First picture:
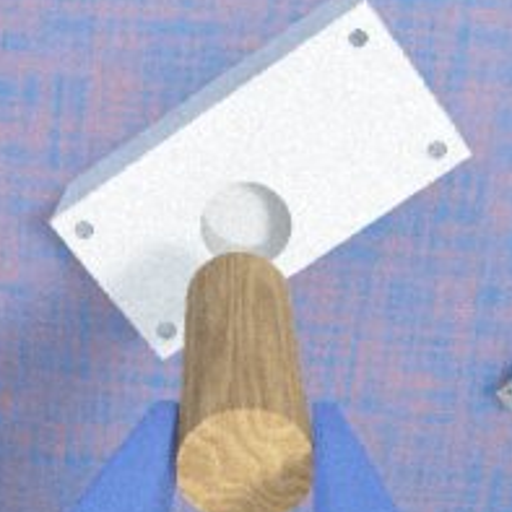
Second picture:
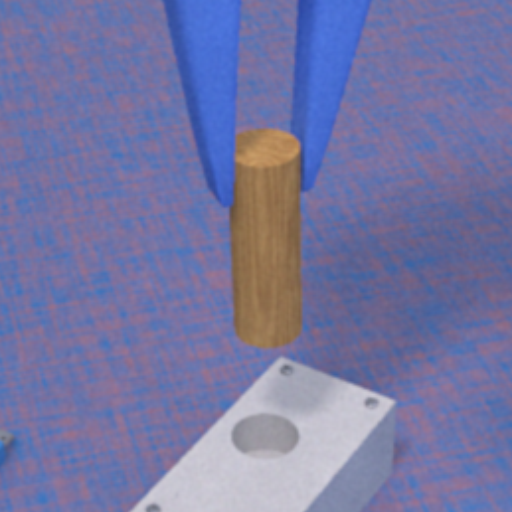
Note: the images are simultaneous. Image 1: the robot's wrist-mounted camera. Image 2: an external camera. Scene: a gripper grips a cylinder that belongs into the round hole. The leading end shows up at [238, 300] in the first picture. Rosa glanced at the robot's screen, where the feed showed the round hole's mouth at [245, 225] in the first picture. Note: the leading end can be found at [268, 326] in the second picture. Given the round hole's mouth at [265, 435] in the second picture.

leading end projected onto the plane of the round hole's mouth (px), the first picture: [241, 227]
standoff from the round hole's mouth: 39 mm
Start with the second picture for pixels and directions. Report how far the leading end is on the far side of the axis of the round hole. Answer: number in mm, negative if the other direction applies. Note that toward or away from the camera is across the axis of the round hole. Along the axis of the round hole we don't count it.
1
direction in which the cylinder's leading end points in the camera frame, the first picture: [-0.07, -0.26, 0.96]
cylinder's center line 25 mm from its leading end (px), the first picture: [241, 361]
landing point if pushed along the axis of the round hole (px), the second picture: [267, 433]
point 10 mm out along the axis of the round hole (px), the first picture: [245, 242]
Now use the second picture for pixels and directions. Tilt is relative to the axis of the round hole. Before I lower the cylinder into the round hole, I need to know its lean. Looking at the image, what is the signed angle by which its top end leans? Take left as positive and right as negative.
2°
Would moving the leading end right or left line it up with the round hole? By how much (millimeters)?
1 mm left
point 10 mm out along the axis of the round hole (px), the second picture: [265, 408]
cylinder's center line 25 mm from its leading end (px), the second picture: [266, 253]
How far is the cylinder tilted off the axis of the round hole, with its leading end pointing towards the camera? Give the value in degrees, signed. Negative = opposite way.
-1
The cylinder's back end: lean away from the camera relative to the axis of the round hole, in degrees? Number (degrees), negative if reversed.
-1
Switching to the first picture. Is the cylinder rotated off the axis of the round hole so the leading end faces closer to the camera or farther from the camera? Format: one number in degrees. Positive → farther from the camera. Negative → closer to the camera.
0
